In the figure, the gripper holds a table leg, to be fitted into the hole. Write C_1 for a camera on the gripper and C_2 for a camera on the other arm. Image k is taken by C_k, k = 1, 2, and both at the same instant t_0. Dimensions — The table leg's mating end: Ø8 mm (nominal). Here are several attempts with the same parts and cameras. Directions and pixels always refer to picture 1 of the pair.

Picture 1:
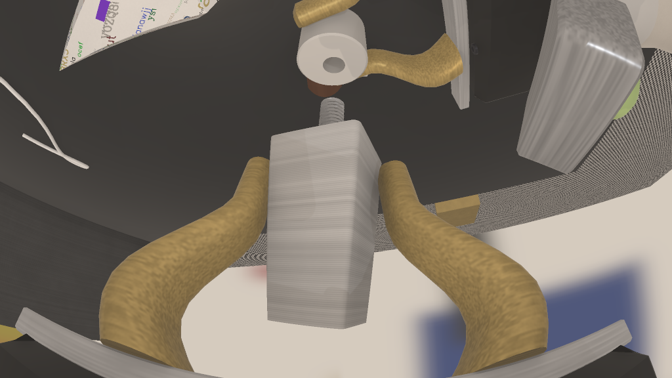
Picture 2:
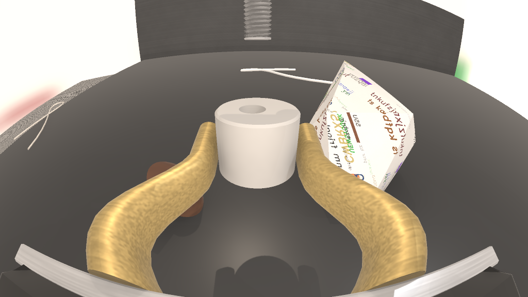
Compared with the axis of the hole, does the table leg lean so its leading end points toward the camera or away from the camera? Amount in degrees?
2.1° toward
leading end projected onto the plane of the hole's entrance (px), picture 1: [333, 62]
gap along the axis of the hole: 21 mm

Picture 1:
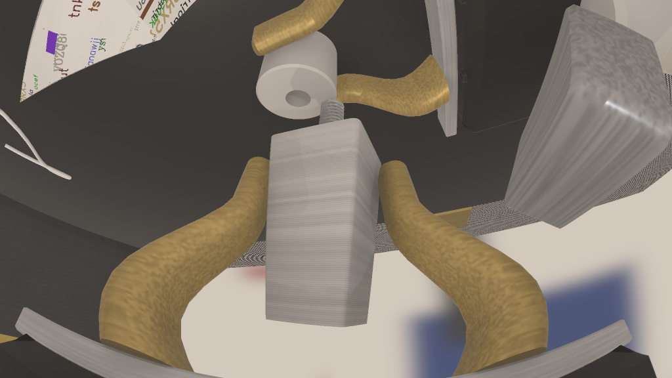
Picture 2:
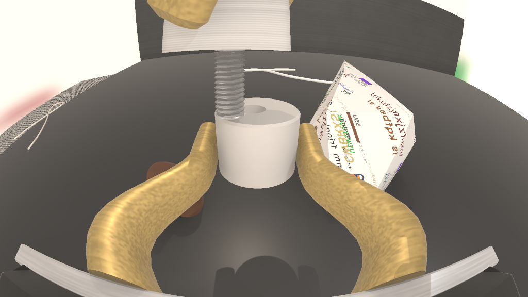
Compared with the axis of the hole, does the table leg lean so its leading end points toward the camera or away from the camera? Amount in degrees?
0.0°
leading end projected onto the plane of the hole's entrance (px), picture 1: [332, 102]
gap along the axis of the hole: 2 mm

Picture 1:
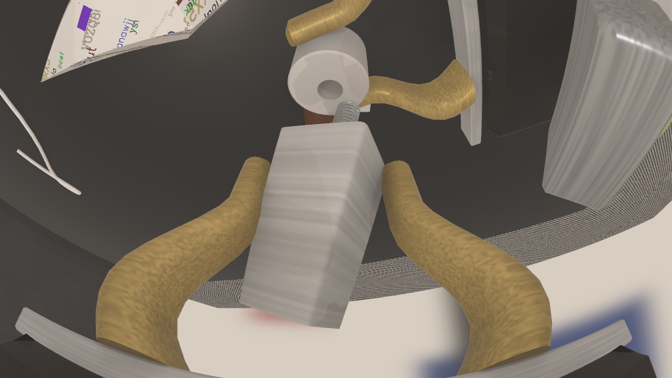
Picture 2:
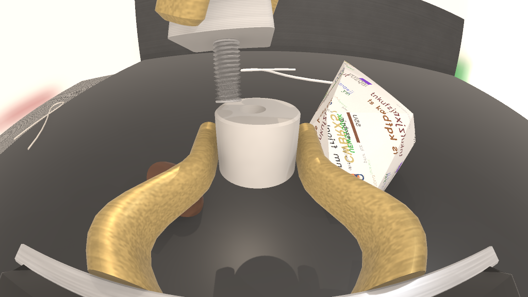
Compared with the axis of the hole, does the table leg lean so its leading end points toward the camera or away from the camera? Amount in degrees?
8.1° toward
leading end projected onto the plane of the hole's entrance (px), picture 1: [349, 101]
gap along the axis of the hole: 4 mm
